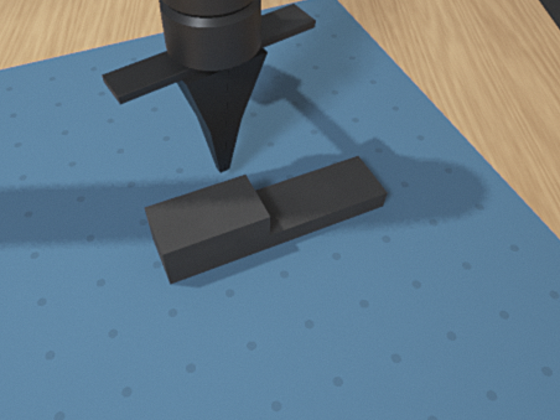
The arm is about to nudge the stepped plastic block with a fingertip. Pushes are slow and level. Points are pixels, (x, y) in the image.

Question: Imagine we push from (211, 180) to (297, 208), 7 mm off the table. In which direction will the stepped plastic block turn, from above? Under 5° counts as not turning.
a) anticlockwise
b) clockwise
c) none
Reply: b

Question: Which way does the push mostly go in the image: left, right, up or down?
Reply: right
